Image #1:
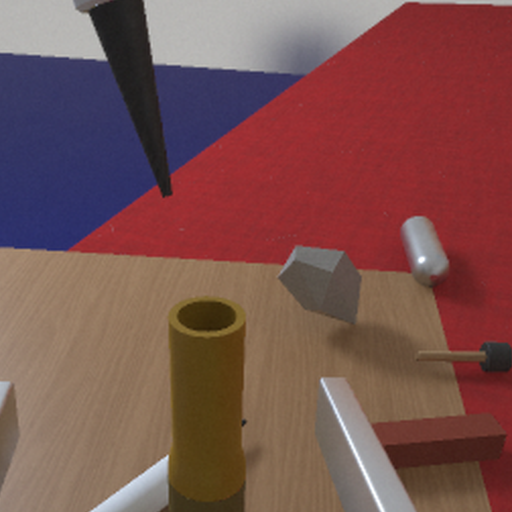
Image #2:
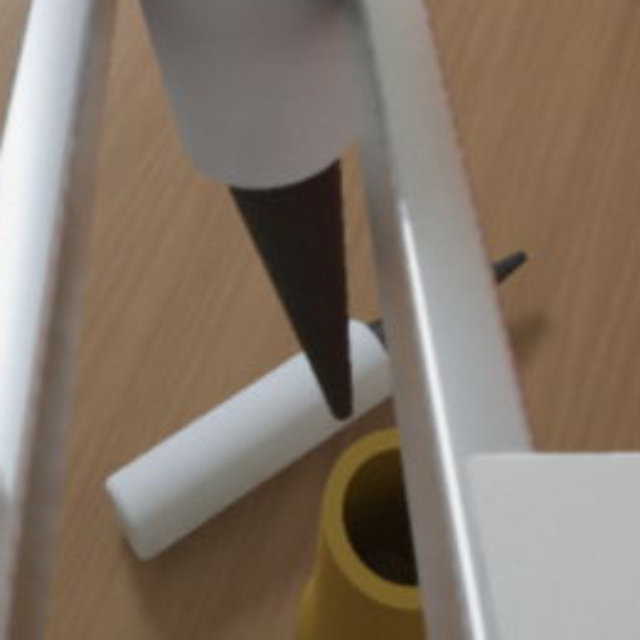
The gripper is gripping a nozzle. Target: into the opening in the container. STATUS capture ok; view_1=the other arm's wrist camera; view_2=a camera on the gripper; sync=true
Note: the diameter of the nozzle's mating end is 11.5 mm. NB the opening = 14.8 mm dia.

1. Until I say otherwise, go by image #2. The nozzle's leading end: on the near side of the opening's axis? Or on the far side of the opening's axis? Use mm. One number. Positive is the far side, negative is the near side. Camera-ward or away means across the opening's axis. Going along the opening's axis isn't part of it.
-3

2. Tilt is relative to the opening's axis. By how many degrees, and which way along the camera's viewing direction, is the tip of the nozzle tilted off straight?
11.0° toward the camera

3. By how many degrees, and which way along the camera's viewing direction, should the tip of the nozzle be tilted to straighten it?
11.0° away from the camera

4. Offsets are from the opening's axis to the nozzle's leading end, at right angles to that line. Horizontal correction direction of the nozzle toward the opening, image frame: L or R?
R

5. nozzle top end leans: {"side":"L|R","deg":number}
{"side":"L","deg":14.2}

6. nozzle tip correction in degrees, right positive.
-14.2
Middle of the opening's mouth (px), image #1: (206,315)
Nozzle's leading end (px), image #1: (167,195)
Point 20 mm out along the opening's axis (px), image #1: (207,241)
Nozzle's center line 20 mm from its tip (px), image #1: (142,102)
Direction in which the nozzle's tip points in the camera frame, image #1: [0.27, 0.90, 0.34]
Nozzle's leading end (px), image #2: (342,410)
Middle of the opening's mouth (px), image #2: (405,515)
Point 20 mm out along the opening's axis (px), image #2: (421,452)
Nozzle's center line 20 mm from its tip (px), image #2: (309,276)
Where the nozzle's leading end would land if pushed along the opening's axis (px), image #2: (327,517)
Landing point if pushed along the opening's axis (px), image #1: (171,321)

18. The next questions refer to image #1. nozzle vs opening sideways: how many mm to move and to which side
9 mm, right

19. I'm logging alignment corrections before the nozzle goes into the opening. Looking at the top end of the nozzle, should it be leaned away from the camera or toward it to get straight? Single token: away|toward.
toward
